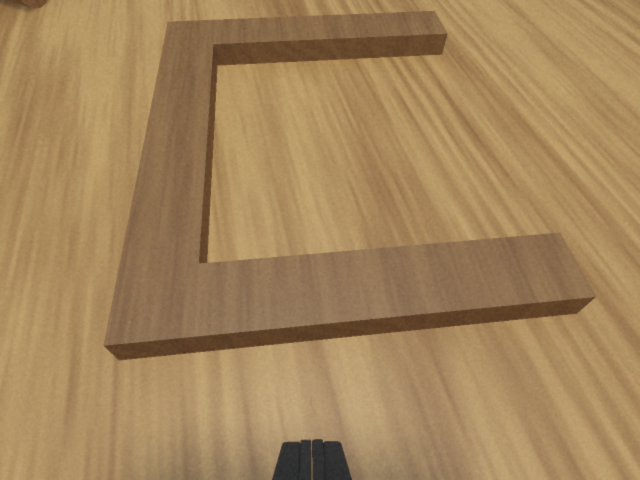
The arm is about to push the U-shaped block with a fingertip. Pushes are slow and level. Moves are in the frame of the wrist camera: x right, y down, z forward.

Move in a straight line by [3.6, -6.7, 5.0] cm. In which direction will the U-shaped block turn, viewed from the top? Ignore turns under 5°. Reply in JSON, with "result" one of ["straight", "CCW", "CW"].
{"result": "CCW"}

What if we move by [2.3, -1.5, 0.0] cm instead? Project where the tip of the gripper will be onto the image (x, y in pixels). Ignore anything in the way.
[413, 385]
